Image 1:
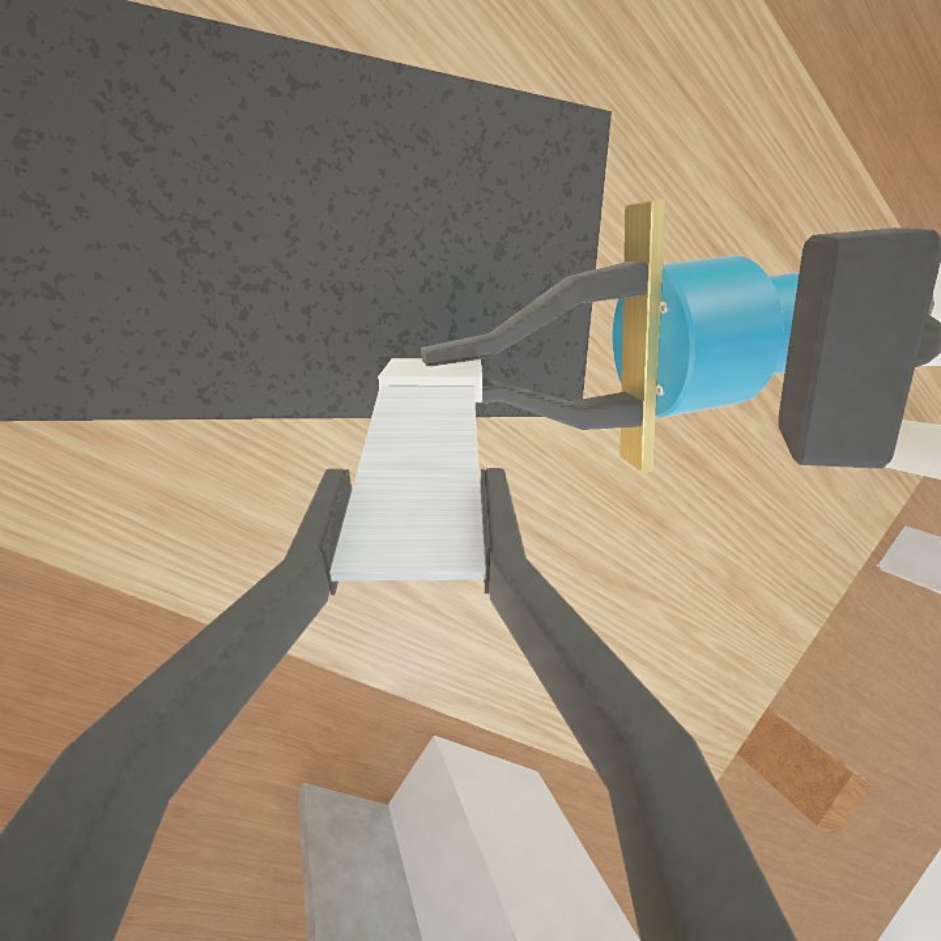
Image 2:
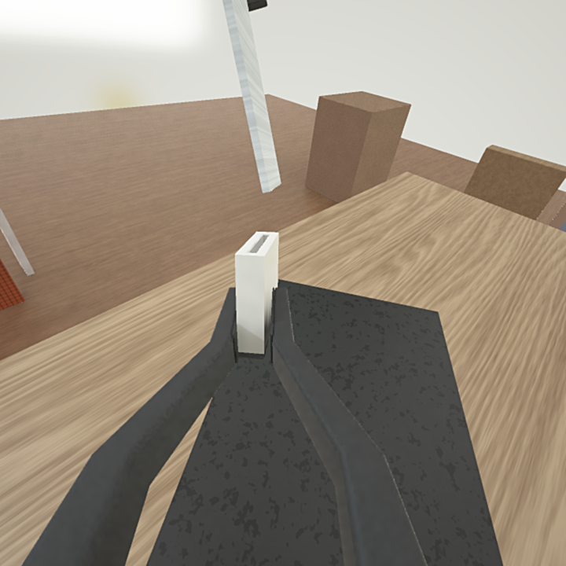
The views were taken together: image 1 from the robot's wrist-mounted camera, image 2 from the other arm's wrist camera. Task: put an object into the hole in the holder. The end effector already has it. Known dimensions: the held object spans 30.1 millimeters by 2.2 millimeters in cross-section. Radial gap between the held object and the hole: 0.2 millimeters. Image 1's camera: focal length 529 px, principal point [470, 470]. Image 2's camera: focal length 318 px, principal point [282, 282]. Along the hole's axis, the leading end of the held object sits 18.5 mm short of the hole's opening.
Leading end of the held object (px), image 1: [427, 389]
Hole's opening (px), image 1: [430, 389]
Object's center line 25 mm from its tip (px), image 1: [423, 428]
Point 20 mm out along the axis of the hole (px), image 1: [426, 403]
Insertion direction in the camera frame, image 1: [0.00, -0.38, 0.93]
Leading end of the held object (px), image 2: [273, 188]
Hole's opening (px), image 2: [260, 241]
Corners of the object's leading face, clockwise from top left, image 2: [262, 193], [275, 185], [281, 184], [270, 191]
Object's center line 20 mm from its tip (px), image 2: [260, 122]
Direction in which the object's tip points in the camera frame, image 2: [0.19, 0.92, 0.34]
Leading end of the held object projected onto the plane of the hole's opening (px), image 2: [272, 242]
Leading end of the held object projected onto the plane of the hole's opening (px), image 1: [431, 376]

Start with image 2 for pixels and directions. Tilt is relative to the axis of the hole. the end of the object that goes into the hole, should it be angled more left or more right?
left

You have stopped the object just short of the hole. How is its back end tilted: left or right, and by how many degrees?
Left, 12.5°

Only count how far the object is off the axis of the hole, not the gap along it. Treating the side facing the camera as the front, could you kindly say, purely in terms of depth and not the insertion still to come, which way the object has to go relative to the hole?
Toward the back

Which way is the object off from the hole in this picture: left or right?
right
